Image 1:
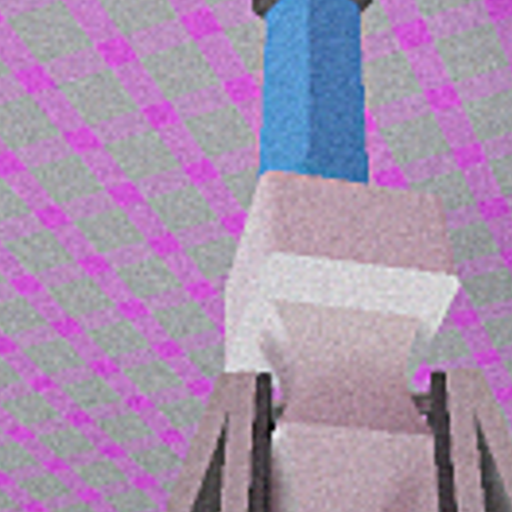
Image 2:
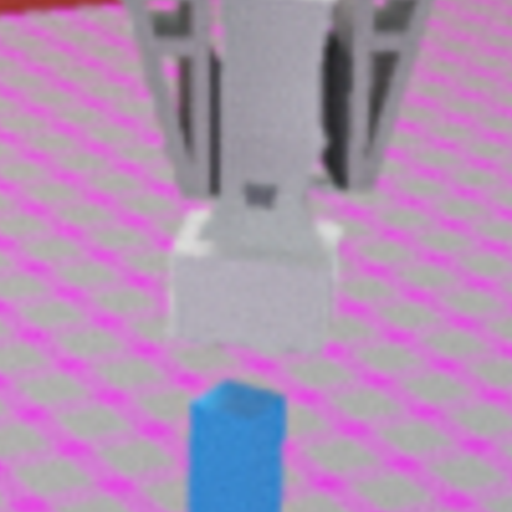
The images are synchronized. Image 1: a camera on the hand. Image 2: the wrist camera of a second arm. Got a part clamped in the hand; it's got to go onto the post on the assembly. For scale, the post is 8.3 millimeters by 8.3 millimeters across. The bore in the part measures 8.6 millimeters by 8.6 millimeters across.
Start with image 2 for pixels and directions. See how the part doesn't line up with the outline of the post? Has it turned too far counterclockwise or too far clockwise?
counterclockwise
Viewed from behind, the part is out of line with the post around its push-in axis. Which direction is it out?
Counterclockwise
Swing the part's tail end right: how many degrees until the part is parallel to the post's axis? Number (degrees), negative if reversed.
-2
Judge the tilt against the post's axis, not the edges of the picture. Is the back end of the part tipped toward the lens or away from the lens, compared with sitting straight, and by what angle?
Away from the lens, 4°
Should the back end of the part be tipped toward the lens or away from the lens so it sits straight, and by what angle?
Toward the lens, 4°
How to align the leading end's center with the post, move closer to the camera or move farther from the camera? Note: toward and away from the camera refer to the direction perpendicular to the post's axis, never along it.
Closer
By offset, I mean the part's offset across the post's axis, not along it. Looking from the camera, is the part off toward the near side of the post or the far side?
Far side
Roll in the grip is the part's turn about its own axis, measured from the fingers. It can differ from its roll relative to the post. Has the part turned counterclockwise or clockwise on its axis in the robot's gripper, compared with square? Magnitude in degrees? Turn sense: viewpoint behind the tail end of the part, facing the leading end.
Clockwise, 16 deg
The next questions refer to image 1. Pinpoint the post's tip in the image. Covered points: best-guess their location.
(313, 195)
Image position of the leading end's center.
(331, 245)
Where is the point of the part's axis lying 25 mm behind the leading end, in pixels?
(352, 478)
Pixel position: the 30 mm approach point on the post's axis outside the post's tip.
(314, 461)
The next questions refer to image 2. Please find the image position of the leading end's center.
(252, 323)
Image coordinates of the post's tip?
(238, 398)
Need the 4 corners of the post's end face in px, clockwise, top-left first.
(188, 402), (226, 378), (287, 395), (251, 420)
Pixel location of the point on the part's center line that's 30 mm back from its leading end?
(273, 68)
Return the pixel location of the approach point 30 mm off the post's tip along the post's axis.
(247, 152)
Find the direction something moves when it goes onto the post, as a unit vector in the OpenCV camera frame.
[-0.07, 0.91, 0.41]
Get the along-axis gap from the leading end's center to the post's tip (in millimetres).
8.6 mm
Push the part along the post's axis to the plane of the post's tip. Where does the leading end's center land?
(250, 390)
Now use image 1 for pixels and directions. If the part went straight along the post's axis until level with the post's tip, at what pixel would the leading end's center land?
(330, 181)
